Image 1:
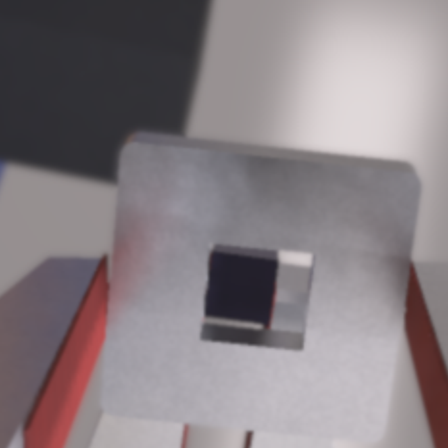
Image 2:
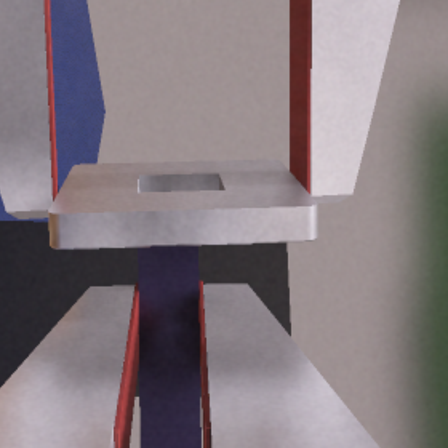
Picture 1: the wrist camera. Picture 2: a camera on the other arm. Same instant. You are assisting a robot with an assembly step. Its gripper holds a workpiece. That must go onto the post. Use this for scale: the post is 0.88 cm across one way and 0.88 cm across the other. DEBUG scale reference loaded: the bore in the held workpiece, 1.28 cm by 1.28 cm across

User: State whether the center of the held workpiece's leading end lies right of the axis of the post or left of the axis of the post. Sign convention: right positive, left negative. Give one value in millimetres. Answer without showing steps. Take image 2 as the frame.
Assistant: 1.9
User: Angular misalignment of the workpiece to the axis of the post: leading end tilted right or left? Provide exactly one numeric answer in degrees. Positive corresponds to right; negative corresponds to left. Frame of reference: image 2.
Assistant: 0
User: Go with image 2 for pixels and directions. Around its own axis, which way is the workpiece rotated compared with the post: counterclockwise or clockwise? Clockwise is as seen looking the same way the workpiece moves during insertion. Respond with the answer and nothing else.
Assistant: Counterclockwise
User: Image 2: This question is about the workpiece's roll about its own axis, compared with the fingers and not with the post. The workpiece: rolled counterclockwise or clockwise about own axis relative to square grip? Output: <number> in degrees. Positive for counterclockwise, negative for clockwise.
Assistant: -6
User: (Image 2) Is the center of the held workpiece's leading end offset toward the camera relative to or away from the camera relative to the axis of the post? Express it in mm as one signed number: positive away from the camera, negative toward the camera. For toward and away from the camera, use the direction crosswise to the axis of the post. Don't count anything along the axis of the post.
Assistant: 2.2
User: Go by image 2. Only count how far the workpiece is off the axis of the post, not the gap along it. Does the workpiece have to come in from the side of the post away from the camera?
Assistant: Yes
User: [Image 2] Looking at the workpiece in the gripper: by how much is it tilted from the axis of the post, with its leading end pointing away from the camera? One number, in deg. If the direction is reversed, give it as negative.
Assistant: 12
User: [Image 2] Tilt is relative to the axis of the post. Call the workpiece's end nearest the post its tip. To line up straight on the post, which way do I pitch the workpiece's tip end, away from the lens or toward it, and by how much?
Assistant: Toward the lens, 12°
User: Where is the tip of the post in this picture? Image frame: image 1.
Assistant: [241, 288]
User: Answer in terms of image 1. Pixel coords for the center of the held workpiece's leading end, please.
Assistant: [258, 280]
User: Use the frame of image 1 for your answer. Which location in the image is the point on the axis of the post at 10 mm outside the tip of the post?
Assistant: [240, 308]
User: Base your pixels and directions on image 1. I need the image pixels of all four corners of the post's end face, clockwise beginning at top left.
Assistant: [212, 250], [279, 260], [269, 326], [202, 317]
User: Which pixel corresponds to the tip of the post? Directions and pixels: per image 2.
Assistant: [168, 240]
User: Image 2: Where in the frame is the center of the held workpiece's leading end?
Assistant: [180, 213]
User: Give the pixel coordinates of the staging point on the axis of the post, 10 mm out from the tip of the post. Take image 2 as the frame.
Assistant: [167, 174]
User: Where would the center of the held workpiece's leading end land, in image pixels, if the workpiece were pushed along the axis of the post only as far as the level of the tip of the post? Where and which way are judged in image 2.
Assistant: [181, 239]
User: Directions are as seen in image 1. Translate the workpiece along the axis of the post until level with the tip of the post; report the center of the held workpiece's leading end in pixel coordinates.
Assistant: [257, 274]
